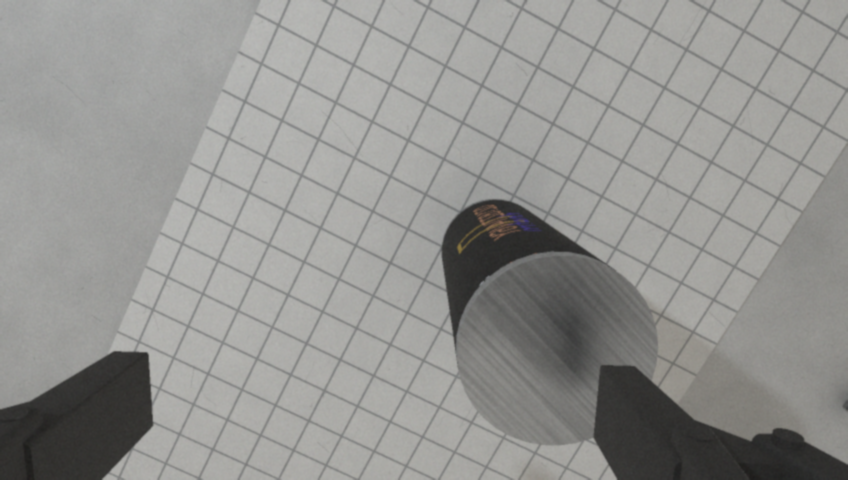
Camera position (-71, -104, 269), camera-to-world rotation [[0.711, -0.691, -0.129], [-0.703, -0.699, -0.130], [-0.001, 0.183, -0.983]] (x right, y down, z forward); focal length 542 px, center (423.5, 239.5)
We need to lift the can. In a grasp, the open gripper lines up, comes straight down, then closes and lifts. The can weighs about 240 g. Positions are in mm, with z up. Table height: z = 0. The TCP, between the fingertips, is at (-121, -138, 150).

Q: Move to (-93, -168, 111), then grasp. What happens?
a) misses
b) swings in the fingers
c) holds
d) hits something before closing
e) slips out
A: c
